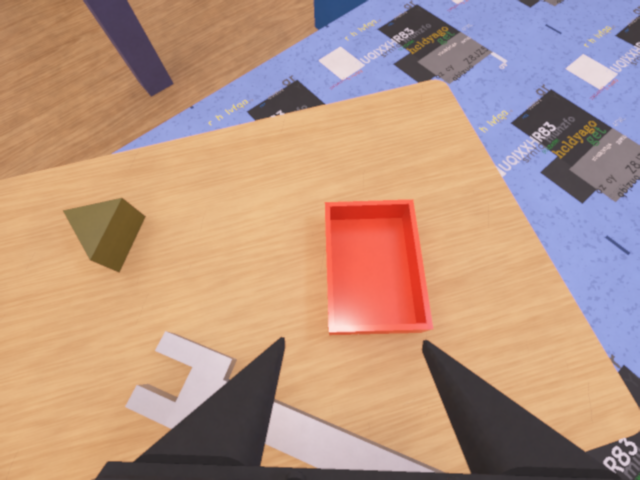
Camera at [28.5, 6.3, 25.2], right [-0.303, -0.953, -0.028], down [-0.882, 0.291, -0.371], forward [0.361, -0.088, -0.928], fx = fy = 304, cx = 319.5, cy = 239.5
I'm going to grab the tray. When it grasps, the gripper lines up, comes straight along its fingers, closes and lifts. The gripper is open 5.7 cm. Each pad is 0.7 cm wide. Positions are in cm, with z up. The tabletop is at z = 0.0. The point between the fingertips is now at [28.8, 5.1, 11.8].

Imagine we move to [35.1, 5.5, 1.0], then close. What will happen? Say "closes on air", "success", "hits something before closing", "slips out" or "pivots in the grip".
success

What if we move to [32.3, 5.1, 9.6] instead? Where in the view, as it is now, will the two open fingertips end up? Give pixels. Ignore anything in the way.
[274, 279] and [382, 281]

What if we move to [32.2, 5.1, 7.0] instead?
[281, 291] and [375, 293]

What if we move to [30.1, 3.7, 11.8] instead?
[307, 303] and [438, 305]

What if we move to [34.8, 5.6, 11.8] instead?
[244, 223] and [361, 224]

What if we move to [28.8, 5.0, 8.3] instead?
[295, 345] and [404, 348]

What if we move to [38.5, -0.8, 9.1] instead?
[341, 161] and [432, 161]

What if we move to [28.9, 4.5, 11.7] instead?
[299, 336] and [435, 339]
